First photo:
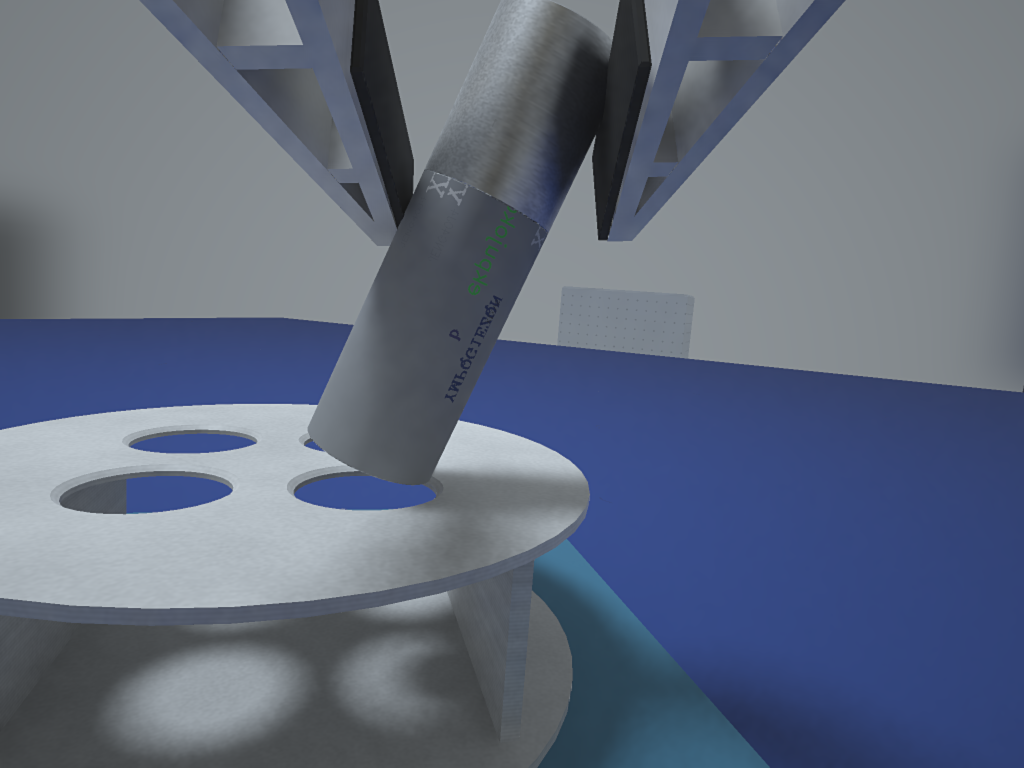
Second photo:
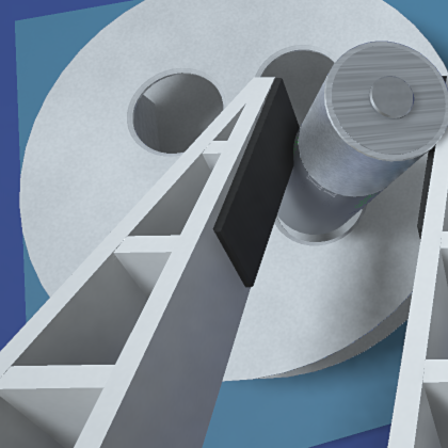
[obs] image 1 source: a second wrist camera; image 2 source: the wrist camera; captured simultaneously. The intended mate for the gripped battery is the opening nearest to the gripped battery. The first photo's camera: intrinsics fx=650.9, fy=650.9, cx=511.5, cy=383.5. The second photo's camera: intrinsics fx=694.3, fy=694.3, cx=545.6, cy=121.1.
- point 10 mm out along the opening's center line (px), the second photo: [310, 188]
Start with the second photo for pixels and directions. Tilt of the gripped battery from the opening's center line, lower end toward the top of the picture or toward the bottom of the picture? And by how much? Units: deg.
down, 0.7°
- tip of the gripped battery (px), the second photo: [315, 192]
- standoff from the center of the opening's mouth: 5.2 mm
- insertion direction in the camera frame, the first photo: [-0.07, 0.99, 0.13]
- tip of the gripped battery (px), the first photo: [369, 453]
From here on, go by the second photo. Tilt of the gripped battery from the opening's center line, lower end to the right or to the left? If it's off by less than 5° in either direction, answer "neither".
left
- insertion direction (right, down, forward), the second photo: [-0.09, 0.33, 0.94]
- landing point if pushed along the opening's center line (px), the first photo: [368, 485]
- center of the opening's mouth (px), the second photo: [319, 197]
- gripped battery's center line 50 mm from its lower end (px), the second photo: [362, 134]
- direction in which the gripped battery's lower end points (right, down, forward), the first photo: [-0.44, 0.89, 0.11]
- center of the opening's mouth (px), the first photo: [367, 485]
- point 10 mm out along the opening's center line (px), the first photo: [369, 424]
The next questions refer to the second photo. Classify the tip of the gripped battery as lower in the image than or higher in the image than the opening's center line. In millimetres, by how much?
0.0 mm
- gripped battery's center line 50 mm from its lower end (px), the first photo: [505, 163]
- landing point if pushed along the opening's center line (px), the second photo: [319, 197]
